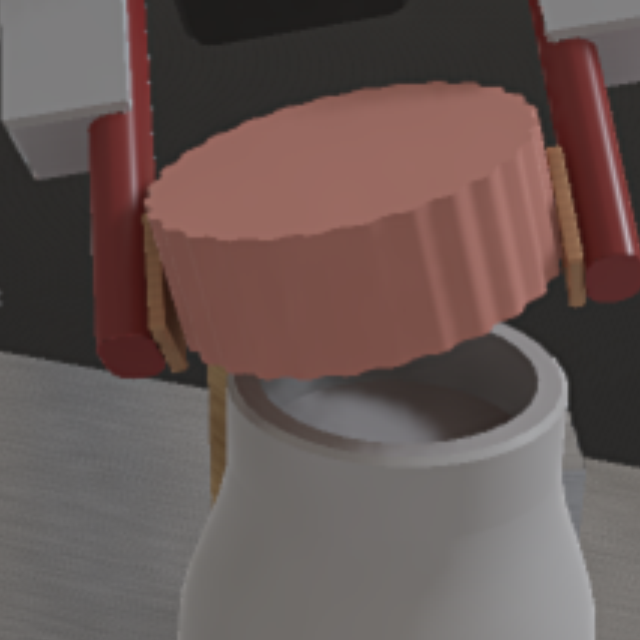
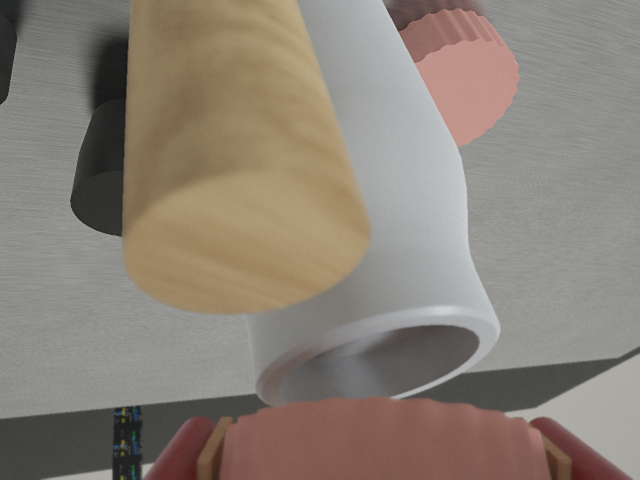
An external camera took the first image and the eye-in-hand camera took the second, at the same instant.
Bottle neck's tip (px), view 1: (399, 373)
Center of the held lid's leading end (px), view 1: (373, 284)
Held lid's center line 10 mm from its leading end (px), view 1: (356, 218)
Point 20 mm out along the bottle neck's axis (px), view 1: (404, 243)
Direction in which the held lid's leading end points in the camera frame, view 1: [0.19, 0.88, 0.44]
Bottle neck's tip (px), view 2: (380, 371)
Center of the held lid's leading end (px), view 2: (379, 446)
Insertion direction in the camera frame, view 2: [-0.21, -0.81, 0.55]
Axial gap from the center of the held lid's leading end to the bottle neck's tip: 1.33 cm
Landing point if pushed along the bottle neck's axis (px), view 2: (360, 374)
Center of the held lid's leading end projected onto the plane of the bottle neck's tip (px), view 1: (370, 368)
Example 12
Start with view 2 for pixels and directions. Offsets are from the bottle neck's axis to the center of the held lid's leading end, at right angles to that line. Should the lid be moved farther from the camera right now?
Yes
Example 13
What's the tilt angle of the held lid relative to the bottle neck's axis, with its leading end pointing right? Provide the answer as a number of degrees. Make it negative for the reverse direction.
14
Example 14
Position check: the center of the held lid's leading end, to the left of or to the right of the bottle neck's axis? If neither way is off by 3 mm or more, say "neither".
Left
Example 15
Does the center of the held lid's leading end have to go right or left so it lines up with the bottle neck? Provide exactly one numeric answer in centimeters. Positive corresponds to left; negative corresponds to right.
-0.38
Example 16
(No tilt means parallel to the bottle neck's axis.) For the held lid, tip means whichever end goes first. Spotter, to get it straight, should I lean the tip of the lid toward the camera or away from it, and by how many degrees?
Toward the camera, 4°
